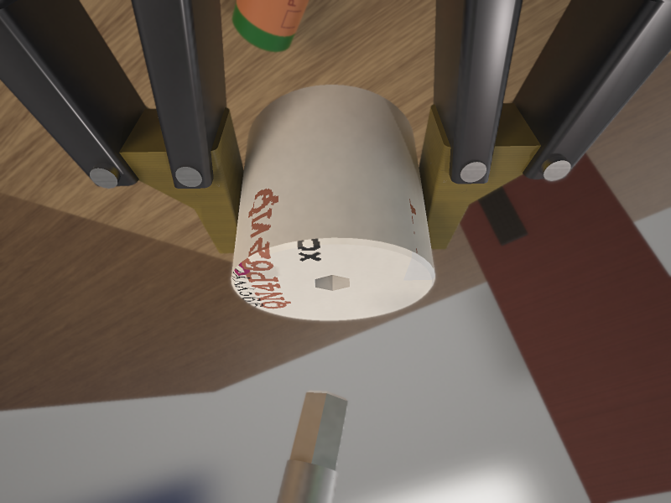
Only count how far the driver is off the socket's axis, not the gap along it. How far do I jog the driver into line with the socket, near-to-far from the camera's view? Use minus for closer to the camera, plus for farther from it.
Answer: +4.1 mm
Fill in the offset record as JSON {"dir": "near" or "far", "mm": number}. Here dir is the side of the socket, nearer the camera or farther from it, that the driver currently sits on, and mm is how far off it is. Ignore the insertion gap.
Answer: {"dir": "near", "mm": 4.1}
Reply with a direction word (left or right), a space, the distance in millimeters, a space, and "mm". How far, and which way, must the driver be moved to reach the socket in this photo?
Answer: right 1.1 mm
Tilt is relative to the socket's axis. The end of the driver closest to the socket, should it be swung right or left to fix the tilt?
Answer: It should be swung left.
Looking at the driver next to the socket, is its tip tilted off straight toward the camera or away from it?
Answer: Its tip is tilted off away from the camera.
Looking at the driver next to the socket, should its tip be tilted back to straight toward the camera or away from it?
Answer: Its tip should be tilted back toward the camera.
